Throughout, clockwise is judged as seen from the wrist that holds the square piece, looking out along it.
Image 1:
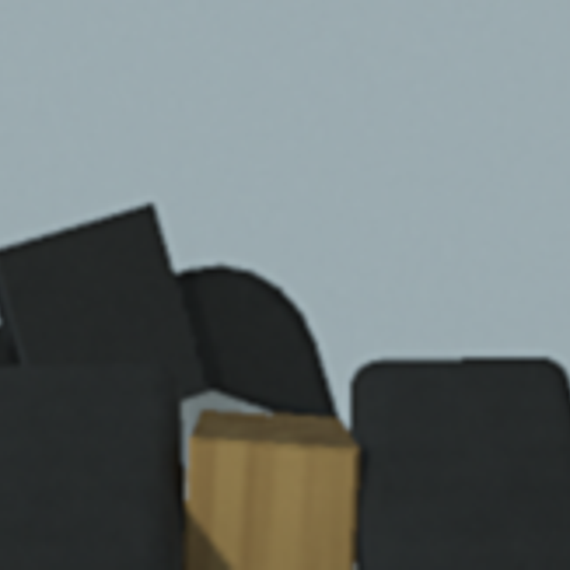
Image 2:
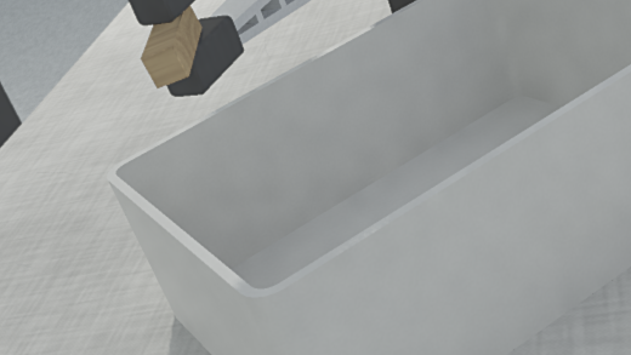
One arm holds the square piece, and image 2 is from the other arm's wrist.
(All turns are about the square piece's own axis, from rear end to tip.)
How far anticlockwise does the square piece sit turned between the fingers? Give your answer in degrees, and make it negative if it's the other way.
-5
